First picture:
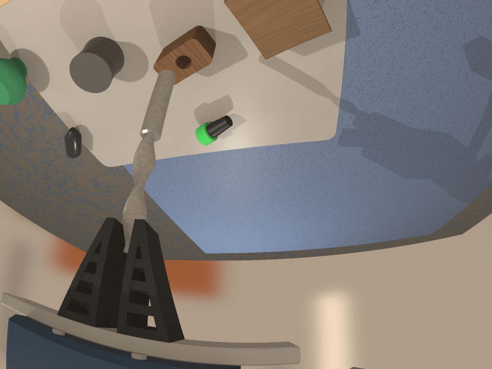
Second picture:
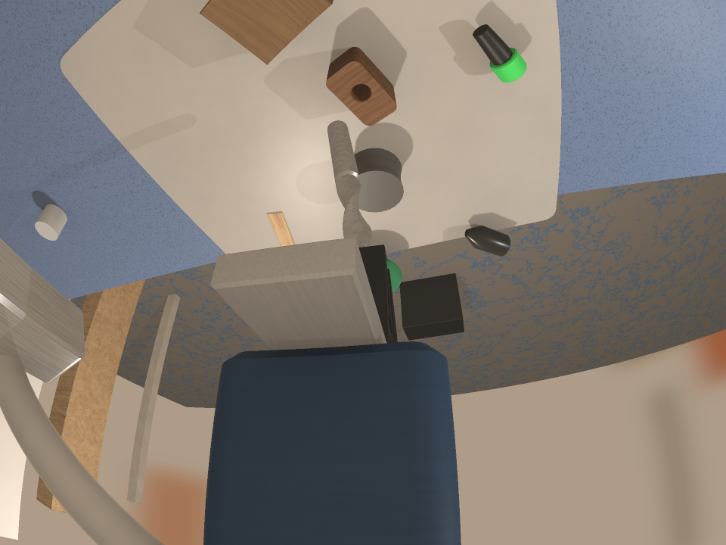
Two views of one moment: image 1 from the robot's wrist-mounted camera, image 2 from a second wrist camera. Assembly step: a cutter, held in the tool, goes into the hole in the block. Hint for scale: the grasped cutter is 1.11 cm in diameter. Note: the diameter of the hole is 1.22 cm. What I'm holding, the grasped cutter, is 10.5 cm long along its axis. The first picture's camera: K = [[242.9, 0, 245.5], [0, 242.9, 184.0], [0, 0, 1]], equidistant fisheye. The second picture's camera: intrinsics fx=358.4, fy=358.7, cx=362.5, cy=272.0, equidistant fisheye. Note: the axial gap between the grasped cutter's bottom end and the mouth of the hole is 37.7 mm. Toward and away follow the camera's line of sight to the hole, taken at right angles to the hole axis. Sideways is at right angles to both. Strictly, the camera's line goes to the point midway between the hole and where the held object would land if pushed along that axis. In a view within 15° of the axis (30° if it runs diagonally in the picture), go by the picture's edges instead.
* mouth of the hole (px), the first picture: (183, 62)
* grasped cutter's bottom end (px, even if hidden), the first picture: (167, 75)
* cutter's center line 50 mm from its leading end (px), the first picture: (148, 142)
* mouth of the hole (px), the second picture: (361, 93)
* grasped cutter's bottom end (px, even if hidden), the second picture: (337, 128)
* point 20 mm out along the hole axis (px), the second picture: (361, 108)
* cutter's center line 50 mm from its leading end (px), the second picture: (348, 186)
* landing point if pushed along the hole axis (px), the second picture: (340, 97)
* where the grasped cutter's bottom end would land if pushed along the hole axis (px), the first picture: (180, 48)
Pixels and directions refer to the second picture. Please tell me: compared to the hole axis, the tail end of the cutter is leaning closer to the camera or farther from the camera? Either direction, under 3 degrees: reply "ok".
ok
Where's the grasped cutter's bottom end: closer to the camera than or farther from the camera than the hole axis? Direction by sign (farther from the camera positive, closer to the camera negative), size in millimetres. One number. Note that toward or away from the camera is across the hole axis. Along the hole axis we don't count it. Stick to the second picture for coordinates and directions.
+3.5
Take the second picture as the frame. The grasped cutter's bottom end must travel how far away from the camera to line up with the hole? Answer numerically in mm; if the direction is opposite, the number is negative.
-3.5
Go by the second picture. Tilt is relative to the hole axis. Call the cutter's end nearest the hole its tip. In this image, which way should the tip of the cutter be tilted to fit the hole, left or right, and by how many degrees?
Right, 8.3 degrees
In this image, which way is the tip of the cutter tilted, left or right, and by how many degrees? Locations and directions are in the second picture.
Left, 8.3 degrees
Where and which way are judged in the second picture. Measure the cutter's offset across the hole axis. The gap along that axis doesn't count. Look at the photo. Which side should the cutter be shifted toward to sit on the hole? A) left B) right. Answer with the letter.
B
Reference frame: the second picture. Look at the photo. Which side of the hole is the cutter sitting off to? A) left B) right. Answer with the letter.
A
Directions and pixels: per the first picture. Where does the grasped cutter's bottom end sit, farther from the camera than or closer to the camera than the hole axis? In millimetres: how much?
closer, 11.0 mm
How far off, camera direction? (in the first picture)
11.0 mm too close to the camera.
